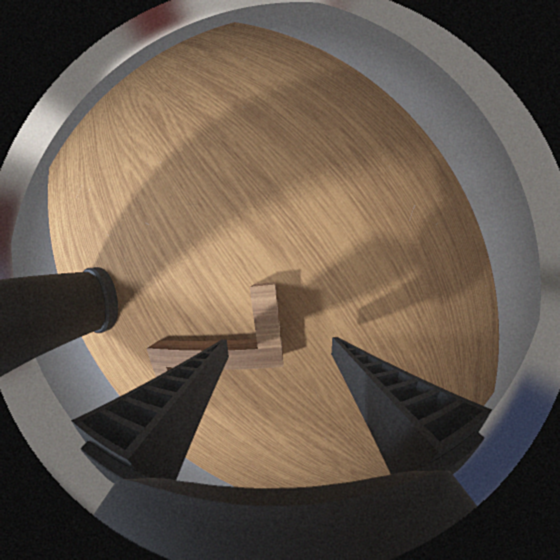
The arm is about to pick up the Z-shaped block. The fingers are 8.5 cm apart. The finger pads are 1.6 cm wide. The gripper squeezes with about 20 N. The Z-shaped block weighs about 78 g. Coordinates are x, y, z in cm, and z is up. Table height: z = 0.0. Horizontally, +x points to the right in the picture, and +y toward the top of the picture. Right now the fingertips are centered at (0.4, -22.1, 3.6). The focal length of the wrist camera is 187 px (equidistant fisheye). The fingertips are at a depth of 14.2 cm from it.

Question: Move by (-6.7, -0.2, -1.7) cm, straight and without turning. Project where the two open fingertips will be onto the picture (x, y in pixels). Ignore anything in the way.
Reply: (169, 337) and (252, 341)

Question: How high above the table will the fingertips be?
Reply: 1.9 cm

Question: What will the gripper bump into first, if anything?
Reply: The Z-shaped block

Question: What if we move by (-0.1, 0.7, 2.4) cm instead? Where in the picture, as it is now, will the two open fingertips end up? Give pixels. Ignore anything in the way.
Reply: (216, 352) and (339, 350)

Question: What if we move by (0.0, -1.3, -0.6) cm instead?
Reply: (230, 358) and (328, 356)

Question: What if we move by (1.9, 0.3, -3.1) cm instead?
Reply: (255, 333) and (342, 329)

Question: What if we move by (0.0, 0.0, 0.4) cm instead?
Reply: (226, 350) and (333, 348)

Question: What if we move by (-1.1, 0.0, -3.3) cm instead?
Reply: (225, 334) and (312, 332)

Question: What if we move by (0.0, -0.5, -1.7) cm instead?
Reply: (232, 345) and (326, 343)

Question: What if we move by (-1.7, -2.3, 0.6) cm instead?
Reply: (209, 373) and (311, 374)
